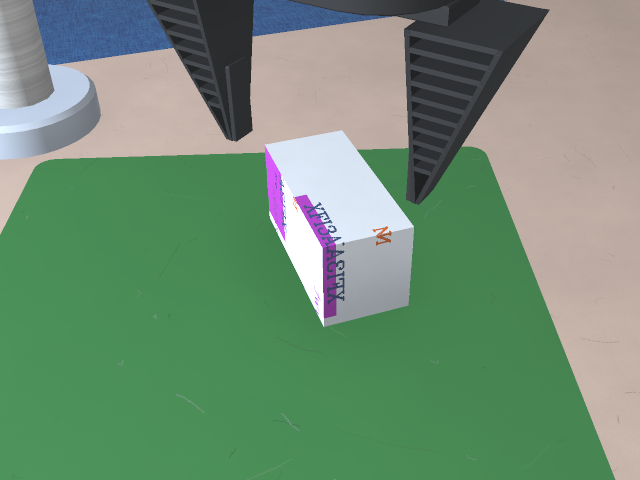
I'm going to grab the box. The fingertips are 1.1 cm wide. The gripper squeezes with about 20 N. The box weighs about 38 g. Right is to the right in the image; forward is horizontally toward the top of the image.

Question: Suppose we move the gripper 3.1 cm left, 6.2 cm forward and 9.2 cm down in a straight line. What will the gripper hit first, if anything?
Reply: The box
